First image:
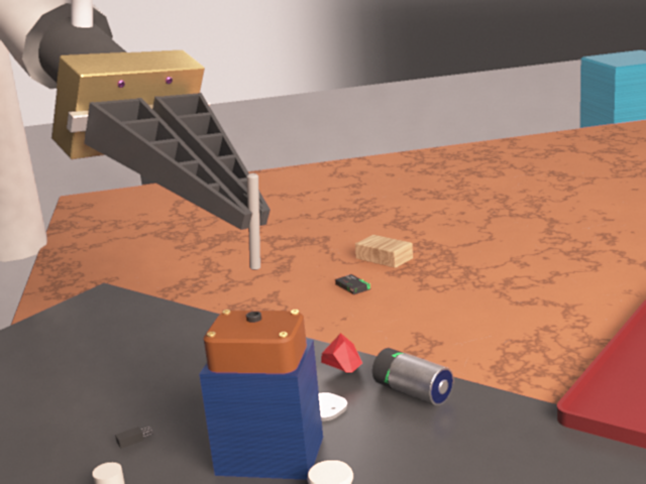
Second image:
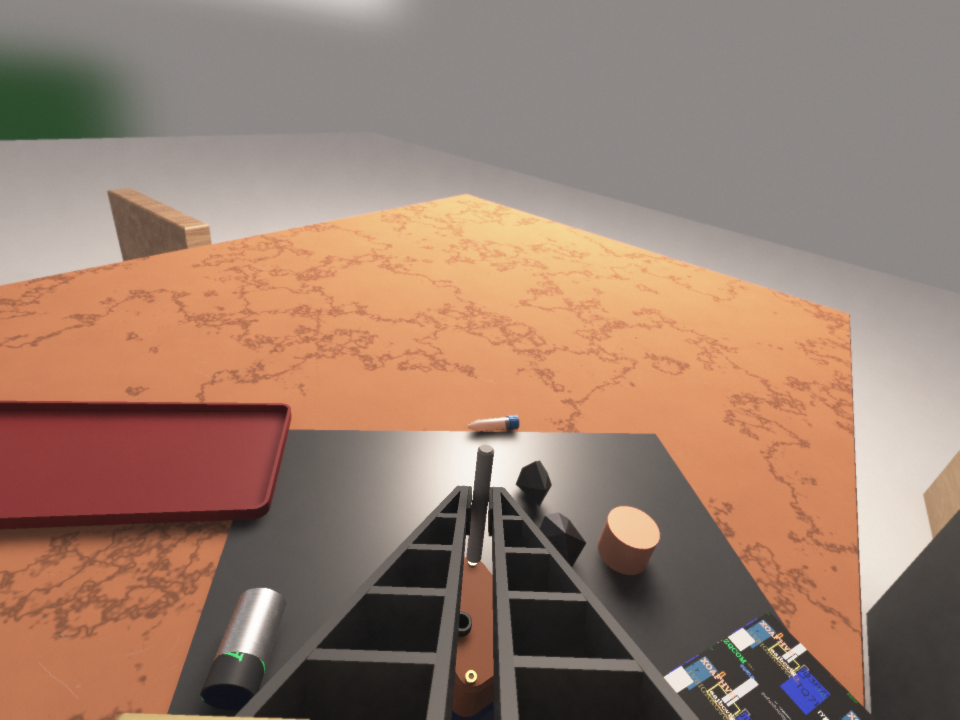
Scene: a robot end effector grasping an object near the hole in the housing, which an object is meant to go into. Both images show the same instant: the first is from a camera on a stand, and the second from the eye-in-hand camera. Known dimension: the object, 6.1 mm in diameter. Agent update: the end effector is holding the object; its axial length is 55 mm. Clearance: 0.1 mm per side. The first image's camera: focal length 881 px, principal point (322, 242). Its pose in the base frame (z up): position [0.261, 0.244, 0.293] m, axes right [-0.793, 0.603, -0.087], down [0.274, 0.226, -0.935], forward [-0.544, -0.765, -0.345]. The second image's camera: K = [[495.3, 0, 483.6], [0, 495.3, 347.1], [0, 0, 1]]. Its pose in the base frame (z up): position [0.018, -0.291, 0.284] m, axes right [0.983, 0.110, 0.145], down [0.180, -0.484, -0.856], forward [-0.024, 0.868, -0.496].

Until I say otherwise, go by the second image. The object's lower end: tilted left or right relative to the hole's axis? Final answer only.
Right
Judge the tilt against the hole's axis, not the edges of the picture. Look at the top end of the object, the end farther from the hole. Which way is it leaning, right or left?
Left
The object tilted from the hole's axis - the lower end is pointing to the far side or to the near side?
Near side
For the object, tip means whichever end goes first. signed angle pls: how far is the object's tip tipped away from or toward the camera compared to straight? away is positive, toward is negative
-4°
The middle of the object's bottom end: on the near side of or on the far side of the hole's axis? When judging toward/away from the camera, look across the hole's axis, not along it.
Far side
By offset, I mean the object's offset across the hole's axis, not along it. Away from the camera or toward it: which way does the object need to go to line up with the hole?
toward
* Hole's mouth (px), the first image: (253, 313)
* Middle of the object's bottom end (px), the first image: (254, 268)
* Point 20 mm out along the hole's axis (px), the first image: (249, 282)
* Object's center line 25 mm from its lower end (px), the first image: (253, 227)
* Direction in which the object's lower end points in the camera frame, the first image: [-0.01, 0.93, 0.36]
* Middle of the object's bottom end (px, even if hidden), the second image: (473, 558)
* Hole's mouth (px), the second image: (461, 621)
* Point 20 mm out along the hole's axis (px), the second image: (467, 592)
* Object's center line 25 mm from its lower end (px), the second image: (478, 512)
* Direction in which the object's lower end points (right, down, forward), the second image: [-0.09, 0.90, 0.43]
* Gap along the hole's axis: 30.9 mm
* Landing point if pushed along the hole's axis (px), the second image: (464, 603)
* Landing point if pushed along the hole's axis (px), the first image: (261, 317)
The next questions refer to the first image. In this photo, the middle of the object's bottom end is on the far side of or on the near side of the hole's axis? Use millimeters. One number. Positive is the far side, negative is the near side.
-6.8
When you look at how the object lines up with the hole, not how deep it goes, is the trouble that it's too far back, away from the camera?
No
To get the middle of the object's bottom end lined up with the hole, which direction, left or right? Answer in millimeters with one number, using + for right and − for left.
-4.0
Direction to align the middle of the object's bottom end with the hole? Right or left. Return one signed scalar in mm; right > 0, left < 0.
-4.0
